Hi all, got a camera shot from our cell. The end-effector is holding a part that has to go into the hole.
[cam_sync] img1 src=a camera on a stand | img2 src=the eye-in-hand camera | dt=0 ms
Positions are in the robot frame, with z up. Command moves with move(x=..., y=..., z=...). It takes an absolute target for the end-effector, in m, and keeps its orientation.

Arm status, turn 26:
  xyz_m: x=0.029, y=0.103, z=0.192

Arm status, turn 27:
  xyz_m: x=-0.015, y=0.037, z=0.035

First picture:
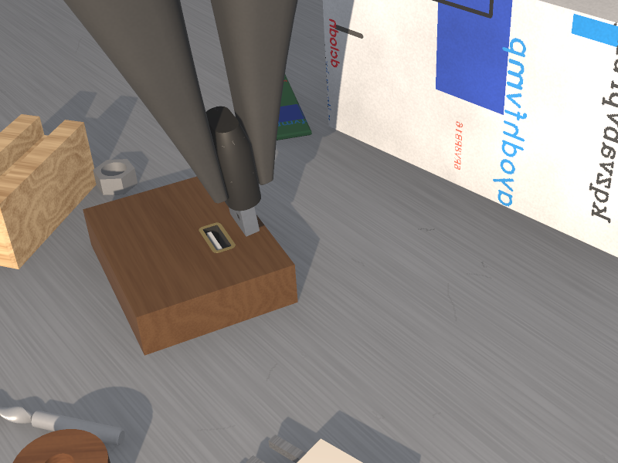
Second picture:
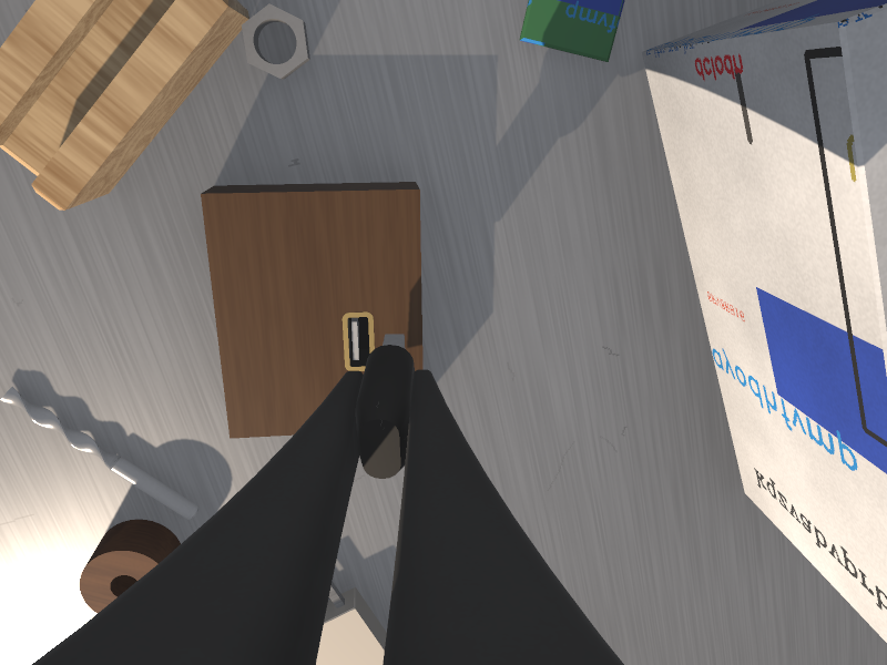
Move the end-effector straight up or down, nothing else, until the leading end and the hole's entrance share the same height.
move(x=-0.015, y=0.037, z=0.031)
